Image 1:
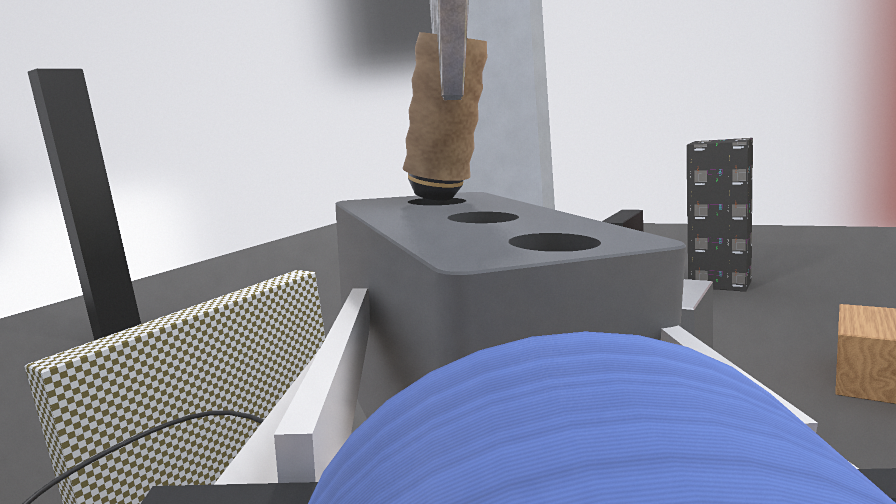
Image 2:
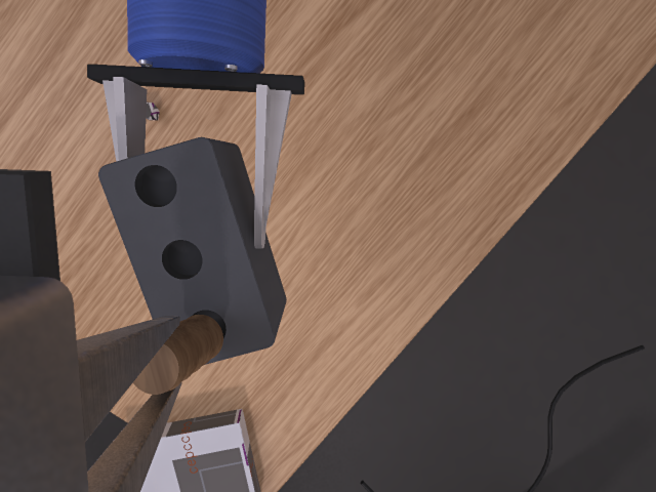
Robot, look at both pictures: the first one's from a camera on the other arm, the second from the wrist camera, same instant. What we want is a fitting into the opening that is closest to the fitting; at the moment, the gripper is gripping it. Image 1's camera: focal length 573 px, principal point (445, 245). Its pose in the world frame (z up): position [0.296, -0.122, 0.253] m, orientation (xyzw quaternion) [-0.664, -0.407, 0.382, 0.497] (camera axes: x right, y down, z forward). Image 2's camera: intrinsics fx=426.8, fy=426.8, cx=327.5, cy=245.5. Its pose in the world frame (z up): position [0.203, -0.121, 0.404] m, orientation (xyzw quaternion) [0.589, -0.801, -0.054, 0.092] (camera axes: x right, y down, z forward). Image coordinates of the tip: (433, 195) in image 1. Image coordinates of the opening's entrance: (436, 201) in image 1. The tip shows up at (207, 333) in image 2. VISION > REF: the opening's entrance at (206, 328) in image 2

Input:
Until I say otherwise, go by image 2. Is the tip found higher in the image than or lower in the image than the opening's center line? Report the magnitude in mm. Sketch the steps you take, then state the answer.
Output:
Tip at (207, 333), opening at (206, 328)
Gap along the axis ≈ 1.6 mm
Pushed straight in, it lands at (208, 332)
Its miss has a component of 3.4 px toward the bottom of the picture
Scale that way ≈ 2.25 px/mm
Offset = 3.4 / 2.25 = 1.5 mm
Final answer: lower, 1.5 mm
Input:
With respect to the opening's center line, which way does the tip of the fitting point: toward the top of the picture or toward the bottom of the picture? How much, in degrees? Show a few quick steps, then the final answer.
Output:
Tip at (207, 333)
30 mm back along its center line: (171, 355)
If it were straight, that would be at (183, 367)
The difference has a component of 10.9 px toward the top of the picture
At about 2.68 px/mm, that's 10.9 / 2.68 = 4.1 mm
Its rear end leans asin(4.1 / 30) = 8° that way, so its tip points toward the bottom of the picture
Final answer: down, 8 degrees
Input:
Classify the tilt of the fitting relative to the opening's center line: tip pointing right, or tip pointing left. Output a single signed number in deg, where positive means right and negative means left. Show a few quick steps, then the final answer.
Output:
Tip at (207, 333)
30 mm back along its center line: (171, 355)
If it were straight, that would be at (183, 367)
The difference has a component of 11.4 px left
At about 2.88 px/mm, that's 11.4 / 2.88 = 4.0 mm
Its rear end leans asin(4.0 / 30) = 8° that way, so its tip points right
Final answer: 8
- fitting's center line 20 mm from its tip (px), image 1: (442, 123)
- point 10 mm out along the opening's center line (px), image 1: (436, 165)
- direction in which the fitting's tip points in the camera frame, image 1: [-0.12, 0.94, 0.33]
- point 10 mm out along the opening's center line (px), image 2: (199, 338)
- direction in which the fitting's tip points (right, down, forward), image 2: [0.13, -0.05, 0.99]
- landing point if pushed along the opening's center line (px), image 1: (433, 200)
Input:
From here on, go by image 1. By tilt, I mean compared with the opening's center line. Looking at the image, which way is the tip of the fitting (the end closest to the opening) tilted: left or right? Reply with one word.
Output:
left
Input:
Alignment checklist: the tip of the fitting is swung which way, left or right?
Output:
left
